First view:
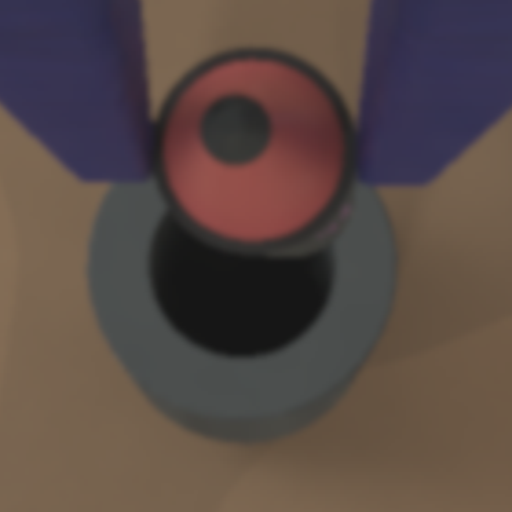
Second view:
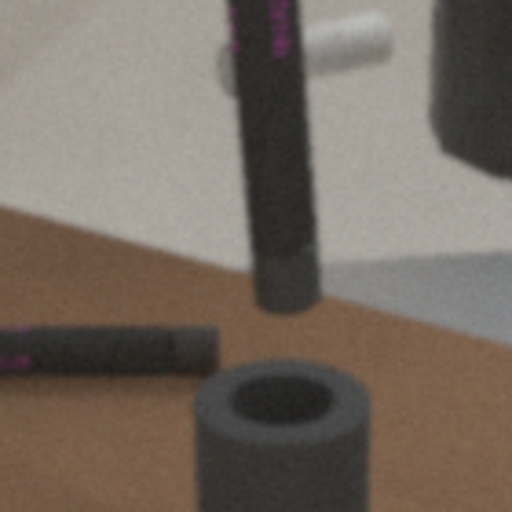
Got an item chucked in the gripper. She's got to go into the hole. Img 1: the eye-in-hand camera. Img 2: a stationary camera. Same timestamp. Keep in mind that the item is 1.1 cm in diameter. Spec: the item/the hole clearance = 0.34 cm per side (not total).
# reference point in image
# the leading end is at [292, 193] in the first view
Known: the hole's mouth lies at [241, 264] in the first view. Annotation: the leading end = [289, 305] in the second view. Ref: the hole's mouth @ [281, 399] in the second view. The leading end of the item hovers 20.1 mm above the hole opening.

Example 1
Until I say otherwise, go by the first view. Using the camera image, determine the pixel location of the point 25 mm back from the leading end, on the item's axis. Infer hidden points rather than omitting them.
[284, 184]

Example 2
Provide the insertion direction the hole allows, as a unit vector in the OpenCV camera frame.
[0.03, 0.15, 0.99]

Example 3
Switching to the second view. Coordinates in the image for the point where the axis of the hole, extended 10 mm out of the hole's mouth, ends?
[281, 345]

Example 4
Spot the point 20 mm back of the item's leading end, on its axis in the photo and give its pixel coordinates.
[278, 182]

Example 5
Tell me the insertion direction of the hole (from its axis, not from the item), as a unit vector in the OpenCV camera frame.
[0.03, 0.81, 0.58]

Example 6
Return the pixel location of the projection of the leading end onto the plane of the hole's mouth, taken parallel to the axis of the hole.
[289, 416]

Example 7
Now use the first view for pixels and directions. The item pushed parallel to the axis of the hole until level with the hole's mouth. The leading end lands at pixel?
[288, 224]

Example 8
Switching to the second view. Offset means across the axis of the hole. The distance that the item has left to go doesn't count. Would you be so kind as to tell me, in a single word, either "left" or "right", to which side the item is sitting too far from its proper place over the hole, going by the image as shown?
right

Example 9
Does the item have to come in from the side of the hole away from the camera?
No

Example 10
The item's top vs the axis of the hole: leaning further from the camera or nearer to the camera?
Further

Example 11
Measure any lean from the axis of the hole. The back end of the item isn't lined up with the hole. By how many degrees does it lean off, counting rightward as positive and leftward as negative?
-5°

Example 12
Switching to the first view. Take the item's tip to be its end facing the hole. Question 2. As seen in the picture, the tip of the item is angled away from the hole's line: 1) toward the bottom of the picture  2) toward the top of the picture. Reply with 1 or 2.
2

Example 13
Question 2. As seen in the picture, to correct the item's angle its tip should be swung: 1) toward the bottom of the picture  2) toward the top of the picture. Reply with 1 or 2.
1
